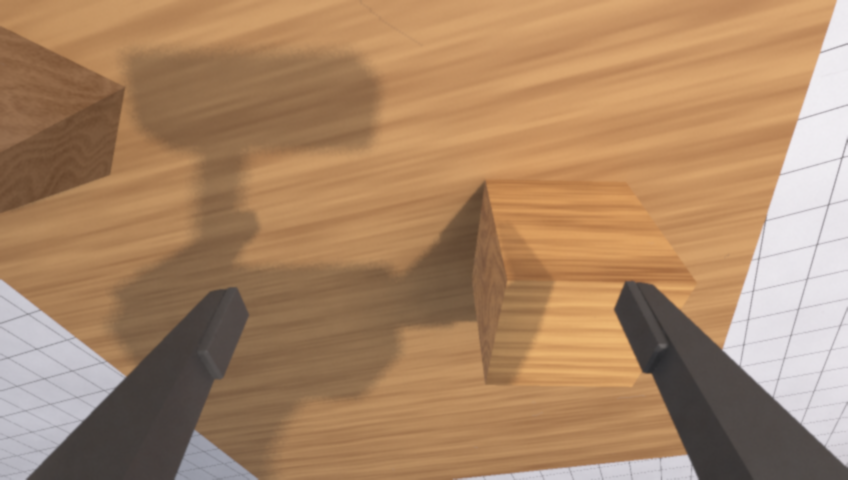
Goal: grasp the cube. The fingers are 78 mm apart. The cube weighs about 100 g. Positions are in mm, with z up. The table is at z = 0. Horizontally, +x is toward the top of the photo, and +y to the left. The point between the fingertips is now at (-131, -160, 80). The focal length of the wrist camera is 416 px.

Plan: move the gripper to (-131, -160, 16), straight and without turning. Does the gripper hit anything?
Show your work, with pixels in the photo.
Path of the gripper's tip: (430, 297) to (427, 151)
Height above the table: 80 mm to 16 mm
Nothing is in the way.
Answer: No.
